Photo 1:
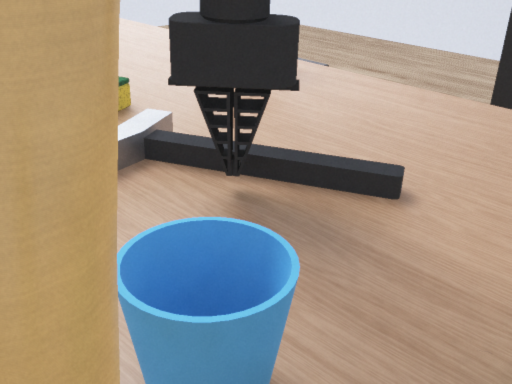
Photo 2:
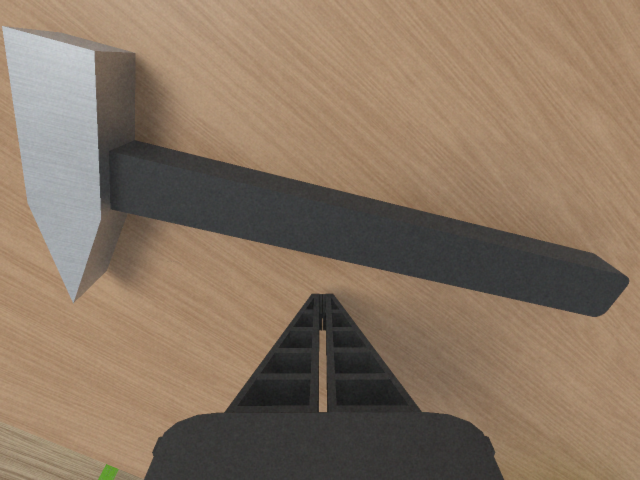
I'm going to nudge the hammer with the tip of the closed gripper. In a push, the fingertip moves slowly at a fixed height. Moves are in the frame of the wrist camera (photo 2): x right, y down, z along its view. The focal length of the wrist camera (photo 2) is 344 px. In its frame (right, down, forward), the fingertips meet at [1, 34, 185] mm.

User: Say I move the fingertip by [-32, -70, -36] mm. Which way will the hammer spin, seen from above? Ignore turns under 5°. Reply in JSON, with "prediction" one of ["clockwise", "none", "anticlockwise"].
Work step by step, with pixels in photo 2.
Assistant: The push goes from [322, 302] to [248, 155].
In photo 2, it goes mostly up.
The center of mass is at [125, 169].
The push's line passes right of the center of mass.
Pushing up, right of the center of mass, turns it counterclockwise.
Answer: {"prediction": "anticlockwise"}
